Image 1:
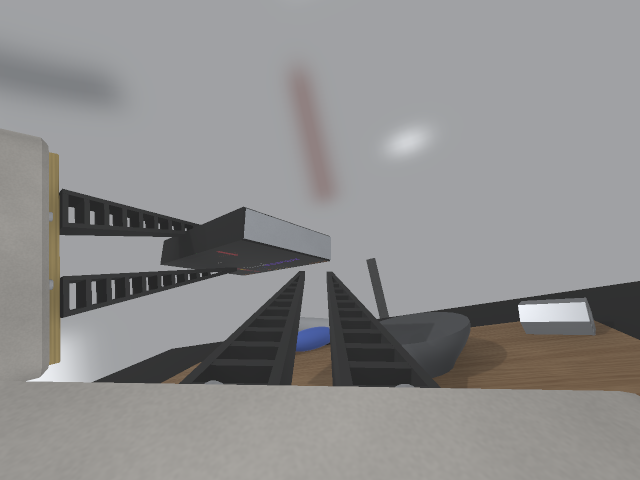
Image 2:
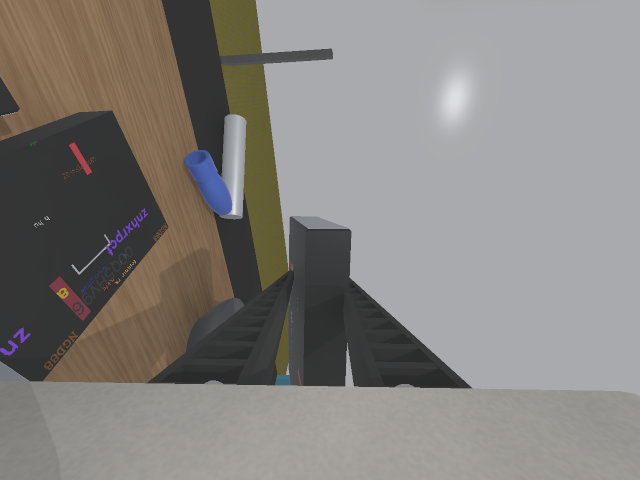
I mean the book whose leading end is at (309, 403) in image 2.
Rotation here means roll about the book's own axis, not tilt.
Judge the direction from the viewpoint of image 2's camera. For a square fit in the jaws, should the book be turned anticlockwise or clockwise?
clockwise
